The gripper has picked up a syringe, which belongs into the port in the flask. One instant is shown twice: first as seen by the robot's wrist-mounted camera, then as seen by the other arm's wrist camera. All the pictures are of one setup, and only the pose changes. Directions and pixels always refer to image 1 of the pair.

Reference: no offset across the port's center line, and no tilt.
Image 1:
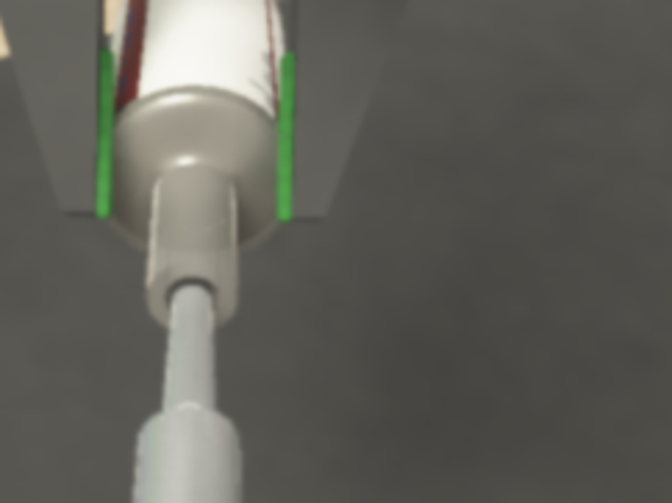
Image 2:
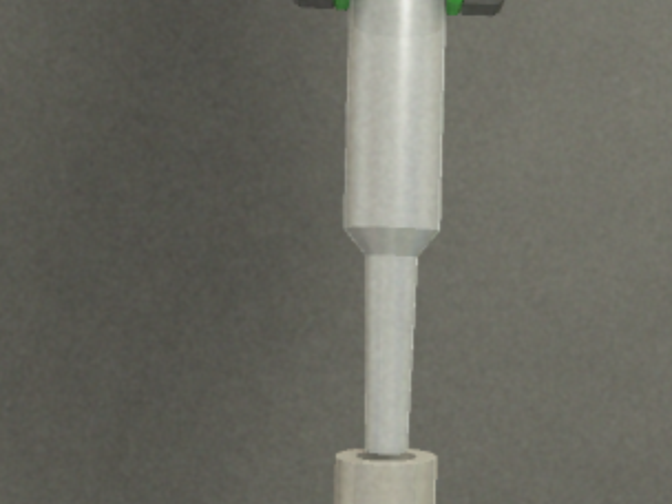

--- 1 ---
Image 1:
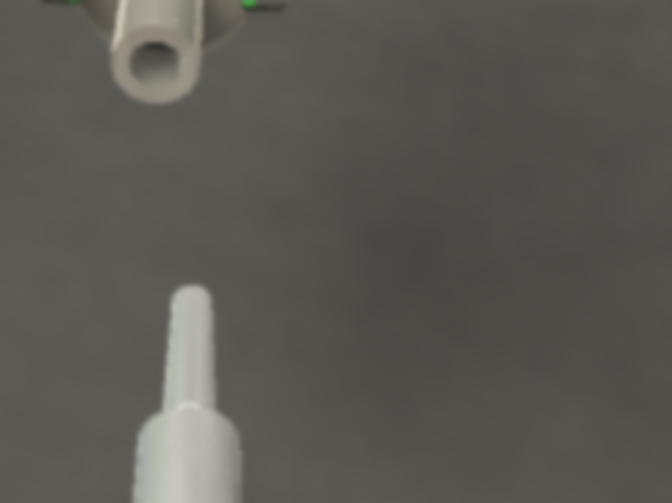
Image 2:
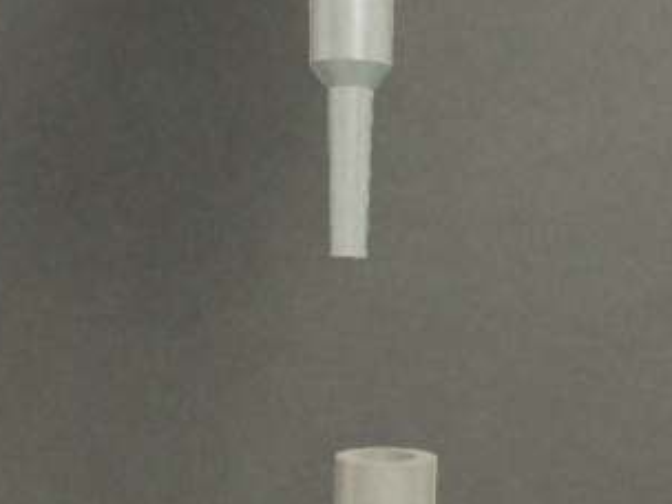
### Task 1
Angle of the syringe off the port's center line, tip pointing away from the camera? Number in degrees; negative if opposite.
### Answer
+2
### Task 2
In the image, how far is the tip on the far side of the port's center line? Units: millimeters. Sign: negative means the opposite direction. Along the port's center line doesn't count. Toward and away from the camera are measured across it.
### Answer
+20.1
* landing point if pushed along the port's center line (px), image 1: (196, 195)
